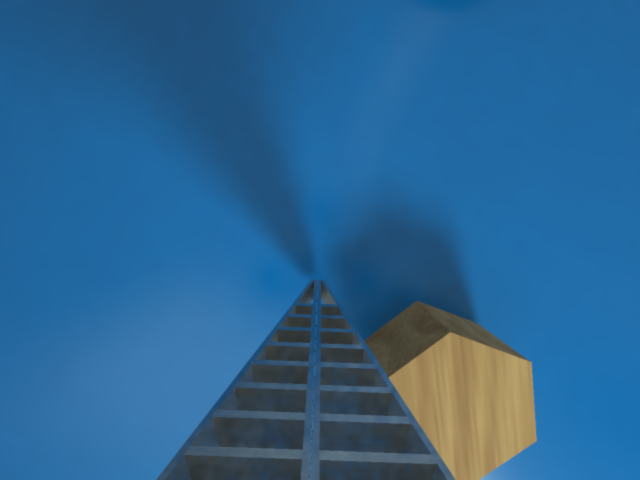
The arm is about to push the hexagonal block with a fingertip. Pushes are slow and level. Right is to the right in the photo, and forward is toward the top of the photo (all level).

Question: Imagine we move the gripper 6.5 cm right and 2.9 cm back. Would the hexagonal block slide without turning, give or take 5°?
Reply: No.
